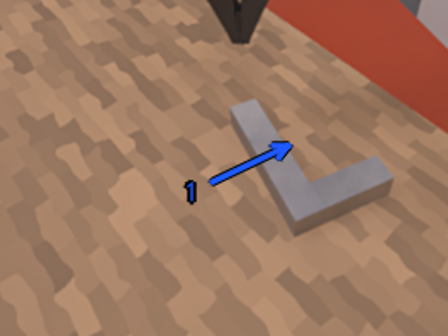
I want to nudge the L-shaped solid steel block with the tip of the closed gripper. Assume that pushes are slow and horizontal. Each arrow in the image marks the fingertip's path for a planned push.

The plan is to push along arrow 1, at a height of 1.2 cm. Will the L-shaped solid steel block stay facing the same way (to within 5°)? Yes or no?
No
